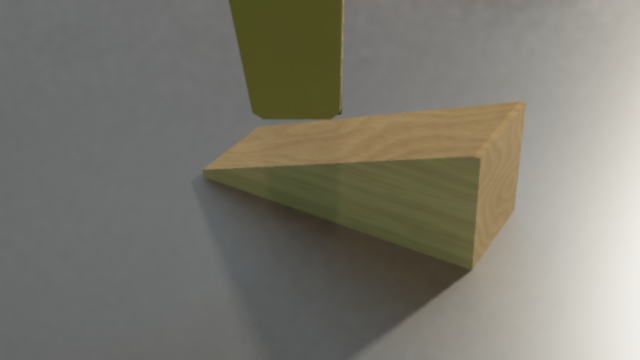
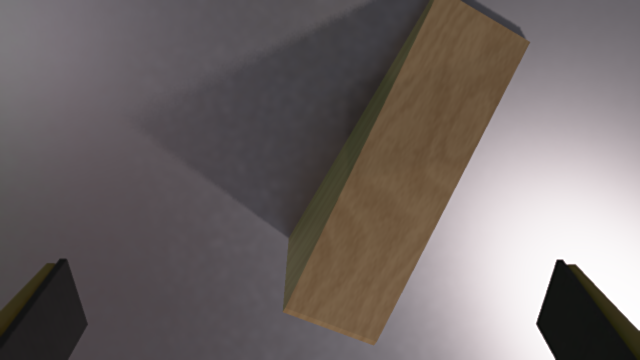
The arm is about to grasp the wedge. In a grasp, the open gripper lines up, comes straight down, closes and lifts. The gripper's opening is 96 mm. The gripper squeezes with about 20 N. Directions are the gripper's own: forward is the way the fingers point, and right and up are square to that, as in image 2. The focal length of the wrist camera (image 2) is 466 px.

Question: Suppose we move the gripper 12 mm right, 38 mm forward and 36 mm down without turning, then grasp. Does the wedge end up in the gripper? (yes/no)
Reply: no
